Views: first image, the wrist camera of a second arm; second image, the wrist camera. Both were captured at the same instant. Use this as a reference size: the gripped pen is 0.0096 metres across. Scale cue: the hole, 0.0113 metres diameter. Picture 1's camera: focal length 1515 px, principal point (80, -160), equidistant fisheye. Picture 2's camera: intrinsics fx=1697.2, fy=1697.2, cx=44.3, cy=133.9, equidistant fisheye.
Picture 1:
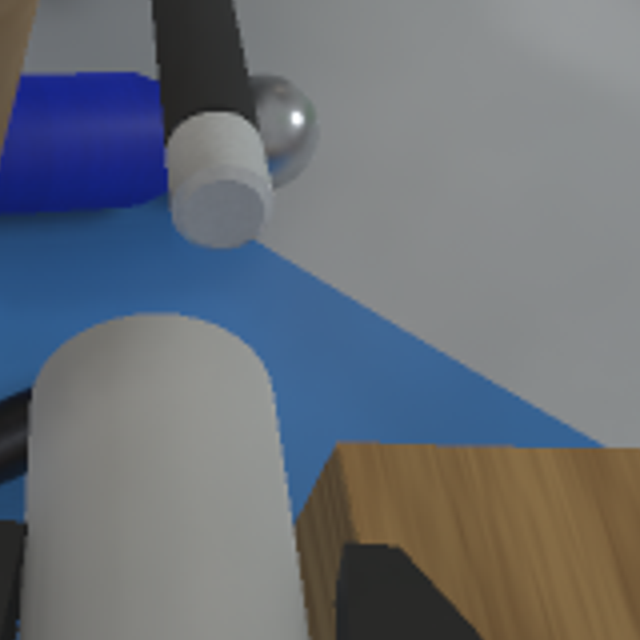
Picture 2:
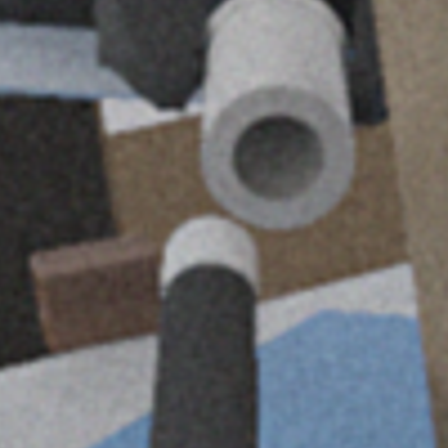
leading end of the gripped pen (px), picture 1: (223, 214)
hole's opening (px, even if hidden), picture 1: (152, 407)
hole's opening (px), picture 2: (278, 158)
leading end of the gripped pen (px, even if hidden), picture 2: (211, 255)
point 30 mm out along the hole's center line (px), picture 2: (282, 264)
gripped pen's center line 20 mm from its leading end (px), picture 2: (207, 344)
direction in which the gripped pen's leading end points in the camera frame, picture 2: [0.11, -0.35, 0.93]
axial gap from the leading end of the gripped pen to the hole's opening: 27 mm
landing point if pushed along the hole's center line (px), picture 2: (216, 159)
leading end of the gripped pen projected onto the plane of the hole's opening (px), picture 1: (249, 411)

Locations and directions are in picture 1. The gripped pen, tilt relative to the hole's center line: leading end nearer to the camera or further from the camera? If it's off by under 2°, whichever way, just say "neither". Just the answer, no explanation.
neither

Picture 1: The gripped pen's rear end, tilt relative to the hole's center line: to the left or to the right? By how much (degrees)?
0°

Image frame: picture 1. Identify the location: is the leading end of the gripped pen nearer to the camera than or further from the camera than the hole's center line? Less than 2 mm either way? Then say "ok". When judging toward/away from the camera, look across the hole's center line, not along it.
ok

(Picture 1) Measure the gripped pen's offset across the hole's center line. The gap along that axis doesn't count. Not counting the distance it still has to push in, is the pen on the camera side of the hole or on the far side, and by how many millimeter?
On the far side, 1 mm.

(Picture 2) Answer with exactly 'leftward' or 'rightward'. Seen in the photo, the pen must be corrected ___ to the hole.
rightward

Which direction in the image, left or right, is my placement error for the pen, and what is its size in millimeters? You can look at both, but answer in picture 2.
Left, 7 mm

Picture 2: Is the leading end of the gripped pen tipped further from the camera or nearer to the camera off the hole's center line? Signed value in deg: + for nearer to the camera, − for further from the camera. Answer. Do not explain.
0

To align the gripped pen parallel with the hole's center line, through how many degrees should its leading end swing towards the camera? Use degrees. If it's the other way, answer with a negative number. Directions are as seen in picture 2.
0
